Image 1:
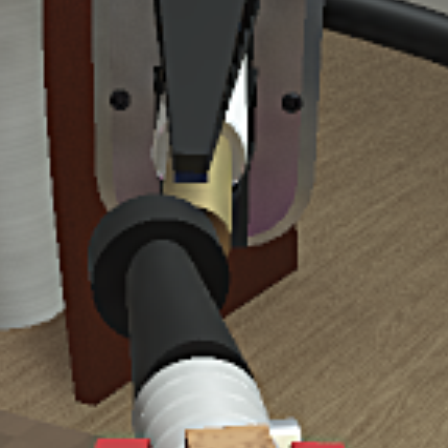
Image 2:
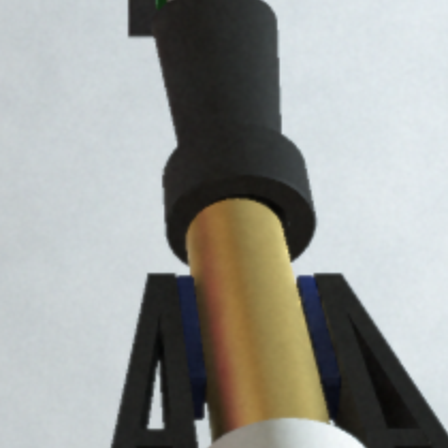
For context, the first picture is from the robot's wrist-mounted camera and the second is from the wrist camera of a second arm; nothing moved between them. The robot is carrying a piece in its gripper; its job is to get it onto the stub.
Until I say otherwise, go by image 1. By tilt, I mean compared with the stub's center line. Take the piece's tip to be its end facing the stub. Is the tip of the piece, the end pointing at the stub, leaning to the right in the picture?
No

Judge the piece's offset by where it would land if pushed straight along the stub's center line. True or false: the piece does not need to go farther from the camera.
False

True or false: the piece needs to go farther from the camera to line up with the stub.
True

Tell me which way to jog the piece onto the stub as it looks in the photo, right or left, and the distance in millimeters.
Right, 5 millimeters

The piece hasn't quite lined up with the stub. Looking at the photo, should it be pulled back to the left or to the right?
It should be pulled back to the right.

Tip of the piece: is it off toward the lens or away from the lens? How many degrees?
Away from the lens, 2°

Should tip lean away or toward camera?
toward
